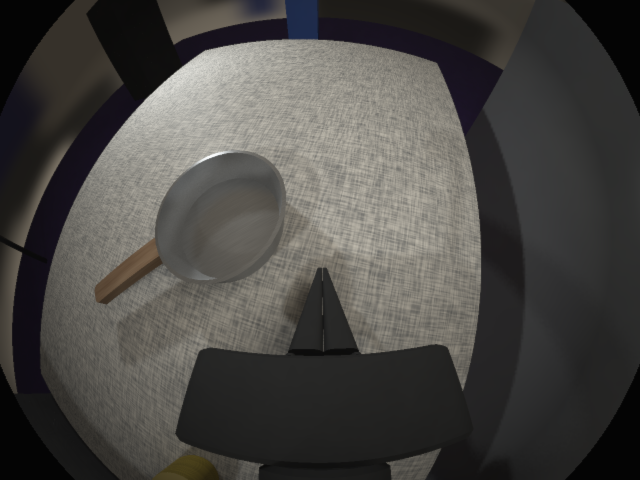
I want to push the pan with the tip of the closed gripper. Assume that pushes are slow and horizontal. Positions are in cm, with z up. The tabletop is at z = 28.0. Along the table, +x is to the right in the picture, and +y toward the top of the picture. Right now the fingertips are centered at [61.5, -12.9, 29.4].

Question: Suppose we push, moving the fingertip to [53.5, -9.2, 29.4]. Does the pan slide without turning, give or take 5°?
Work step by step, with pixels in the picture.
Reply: The push goes from [322, 274] to [235, 233].
In the picture, it goes mostly left.
The center of mass is at [213, 224].
The push's line passes through the center of mass.
Pushing left, through the center of mass, slides it with almost no turn.
Answer: Yes

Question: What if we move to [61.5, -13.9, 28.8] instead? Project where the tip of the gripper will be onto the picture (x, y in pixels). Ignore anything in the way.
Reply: [322, 287]

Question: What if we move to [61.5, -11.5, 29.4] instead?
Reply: [322, 257]
